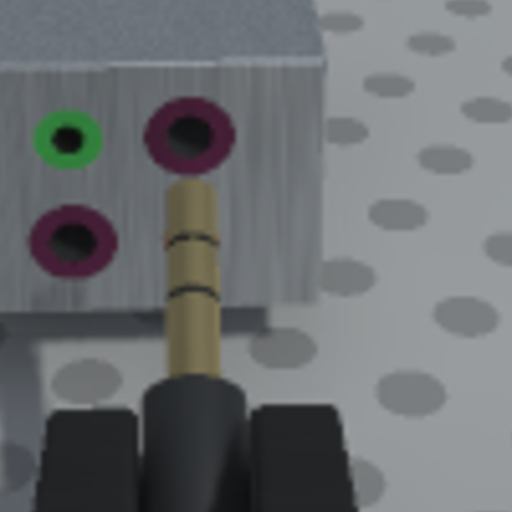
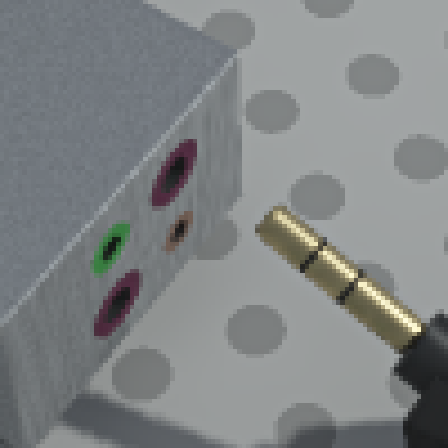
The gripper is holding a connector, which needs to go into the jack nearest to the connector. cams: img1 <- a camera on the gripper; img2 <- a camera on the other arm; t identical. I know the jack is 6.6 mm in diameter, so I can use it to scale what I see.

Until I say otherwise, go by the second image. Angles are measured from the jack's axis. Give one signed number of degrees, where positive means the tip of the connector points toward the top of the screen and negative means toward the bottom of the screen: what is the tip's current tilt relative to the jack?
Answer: 10
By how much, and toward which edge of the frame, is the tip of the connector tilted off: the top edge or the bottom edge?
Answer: 10° toward the top edge
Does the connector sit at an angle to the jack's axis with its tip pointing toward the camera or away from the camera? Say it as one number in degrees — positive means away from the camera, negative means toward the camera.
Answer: -17
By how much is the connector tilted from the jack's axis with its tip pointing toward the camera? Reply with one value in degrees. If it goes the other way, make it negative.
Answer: 17
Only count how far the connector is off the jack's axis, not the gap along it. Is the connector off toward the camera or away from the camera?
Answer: toward the camera
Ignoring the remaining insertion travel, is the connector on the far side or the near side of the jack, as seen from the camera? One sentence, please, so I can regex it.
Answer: It is on the near side.
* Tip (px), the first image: [191, 189]
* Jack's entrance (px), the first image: [189, 136]
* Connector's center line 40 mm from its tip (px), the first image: [194, 486]
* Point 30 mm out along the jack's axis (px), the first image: [195, 263]
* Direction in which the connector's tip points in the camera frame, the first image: [-0.02, -0.68, 0.73]
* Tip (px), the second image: [265, 216]
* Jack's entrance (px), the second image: [174, 174]
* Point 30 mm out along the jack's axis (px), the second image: [333, 263]
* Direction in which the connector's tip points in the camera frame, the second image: [-0.77, -0.63, 0.04]
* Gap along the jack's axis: 17 mm
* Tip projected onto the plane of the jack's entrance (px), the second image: [173, 165]
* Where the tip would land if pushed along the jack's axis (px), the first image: [188, 120]
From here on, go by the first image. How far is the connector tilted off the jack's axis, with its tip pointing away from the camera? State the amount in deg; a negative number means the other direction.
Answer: -20
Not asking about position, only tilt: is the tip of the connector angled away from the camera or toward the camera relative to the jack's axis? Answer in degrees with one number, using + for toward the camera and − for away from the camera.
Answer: 20
